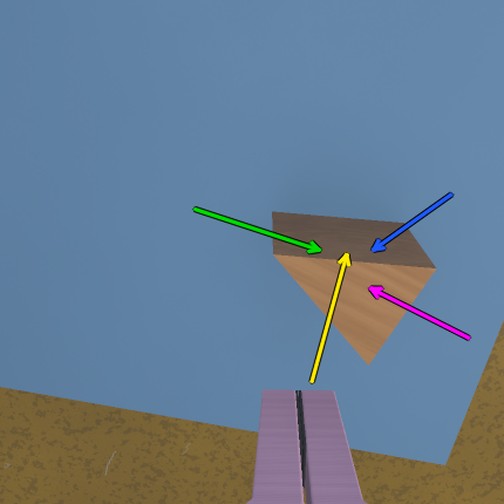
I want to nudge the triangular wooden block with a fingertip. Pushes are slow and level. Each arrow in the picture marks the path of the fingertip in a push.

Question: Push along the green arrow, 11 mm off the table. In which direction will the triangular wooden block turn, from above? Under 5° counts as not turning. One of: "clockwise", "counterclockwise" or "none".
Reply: clockwise
